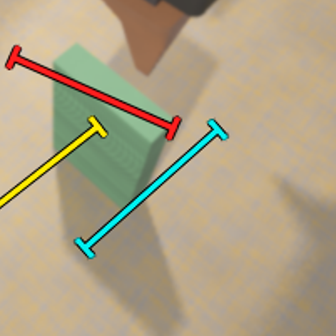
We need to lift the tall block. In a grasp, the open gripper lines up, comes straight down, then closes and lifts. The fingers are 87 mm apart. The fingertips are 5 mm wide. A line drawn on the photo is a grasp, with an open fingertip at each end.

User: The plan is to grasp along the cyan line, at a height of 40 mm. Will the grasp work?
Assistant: Yes
